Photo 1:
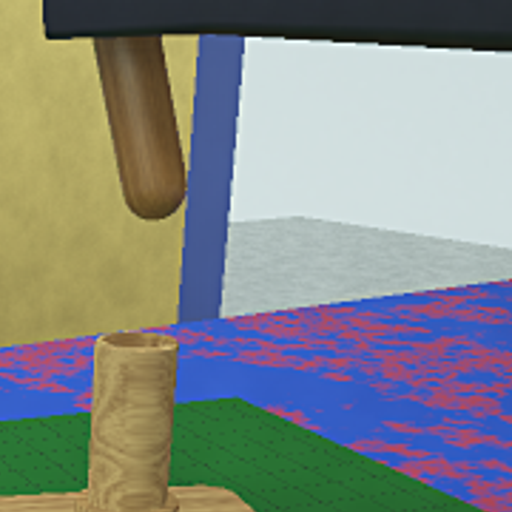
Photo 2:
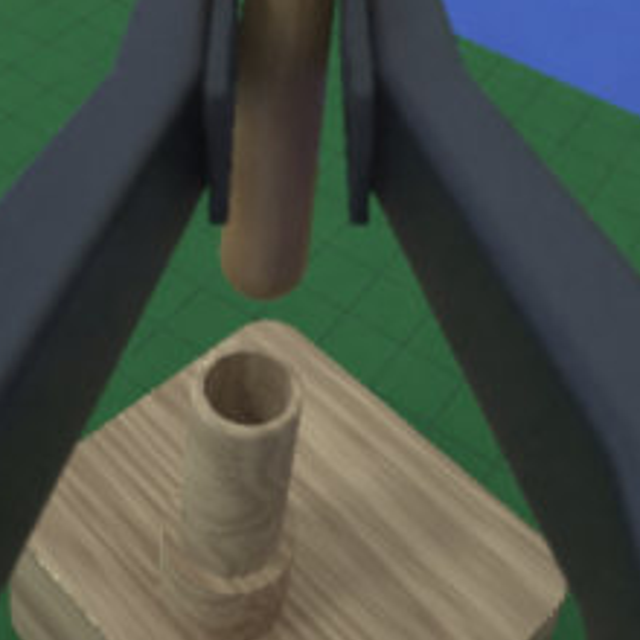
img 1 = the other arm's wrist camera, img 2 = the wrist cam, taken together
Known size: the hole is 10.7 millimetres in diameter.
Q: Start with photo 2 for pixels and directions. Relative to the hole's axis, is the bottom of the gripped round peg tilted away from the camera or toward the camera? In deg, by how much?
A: Toward, 16.9°
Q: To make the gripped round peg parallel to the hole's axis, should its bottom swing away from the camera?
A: Yes
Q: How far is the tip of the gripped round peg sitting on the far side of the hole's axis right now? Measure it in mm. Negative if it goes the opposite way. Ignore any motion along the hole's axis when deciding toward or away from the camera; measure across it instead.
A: -3
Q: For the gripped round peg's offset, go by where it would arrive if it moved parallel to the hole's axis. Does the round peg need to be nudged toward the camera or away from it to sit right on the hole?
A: Away from it
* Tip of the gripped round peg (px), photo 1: (160, 219)
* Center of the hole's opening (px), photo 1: (136, 340)
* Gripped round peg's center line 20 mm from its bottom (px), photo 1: (133, 77)
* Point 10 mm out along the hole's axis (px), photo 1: (140, 274)
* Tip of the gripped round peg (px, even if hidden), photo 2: (260, 294)
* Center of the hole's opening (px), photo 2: (248, 387)
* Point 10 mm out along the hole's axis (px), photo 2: (256, 327)
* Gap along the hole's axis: 18 mm
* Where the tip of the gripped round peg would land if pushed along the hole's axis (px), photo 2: (245, 407)
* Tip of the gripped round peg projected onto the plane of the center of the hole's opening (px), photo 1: (152, 342)
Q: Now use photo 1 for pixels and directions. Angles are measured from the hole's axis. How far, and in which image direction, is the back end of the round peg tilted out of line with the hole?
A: 15.1° to the left
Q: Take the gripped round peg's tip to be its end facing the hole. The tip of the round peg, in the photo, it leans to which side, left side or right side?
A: right
